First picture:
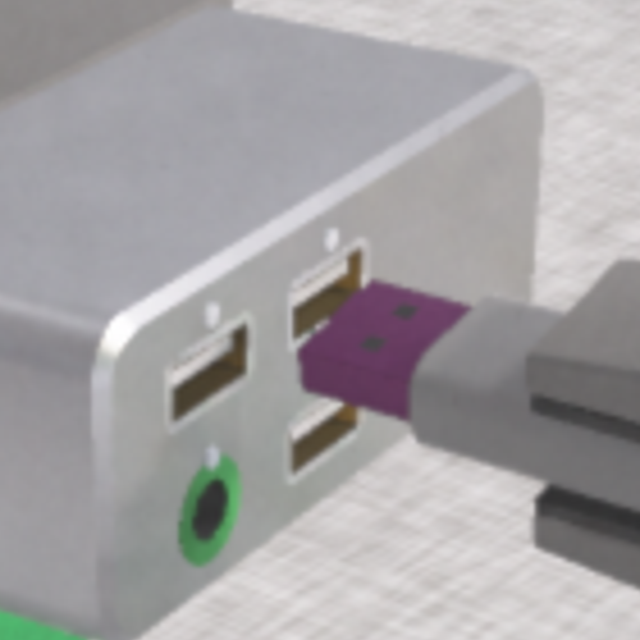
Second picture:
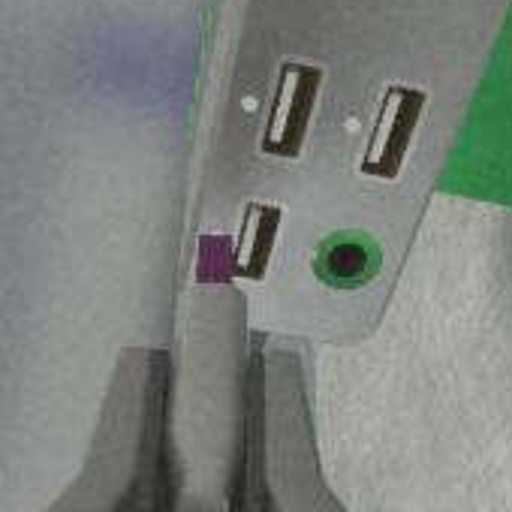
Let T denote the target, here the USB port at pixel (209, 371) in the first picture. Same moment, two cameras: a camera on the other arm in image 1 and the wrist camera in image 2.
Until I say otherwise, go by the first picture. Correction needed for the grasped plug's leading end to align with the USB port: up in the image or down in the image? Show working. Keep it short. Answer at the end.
Tip at (335, 333), USB port at (209, 371)
Gap along the axis ≈ 11.8 mm
Pushed straight in, it lands at (220, 304)
Its miss has a component of 68.3 px up in the image
Scale that way ≈ 11.46 px/mm
Offset = 68.3 / 11.46 = 6.0 mm
Answer: down
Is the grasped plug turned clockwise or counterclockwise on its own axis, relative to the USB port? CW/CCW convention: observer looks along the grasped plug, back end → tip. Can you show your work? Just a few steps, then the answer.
Across its tip, its midline runs from (333, 311) to (337, 355)
Matched to the USB port, that would run from (336, 309) to (334, 357)
So it's rolled about 11° counterclockwise
Answer: counterclockwise
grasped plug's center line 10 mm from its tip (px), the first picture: (433, 361)
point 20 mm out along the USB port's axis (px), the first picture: (404, 424)
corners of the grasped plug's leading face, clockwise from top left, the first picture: (294, 347), (370, 276), (374, 320), (299, 391)
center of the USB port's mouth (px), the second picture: (255, 242)
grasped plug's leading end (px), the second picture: (216, 271)
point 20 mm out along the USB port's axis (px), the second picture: (255, 327)
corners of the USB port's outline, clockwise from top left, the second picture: (247, 201), (283, 208), (262, 281), (228, 274)
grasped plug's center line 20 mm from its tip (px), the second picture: (210, 374)
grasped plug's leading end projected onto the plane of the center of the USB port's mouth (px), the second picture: (218, 224)
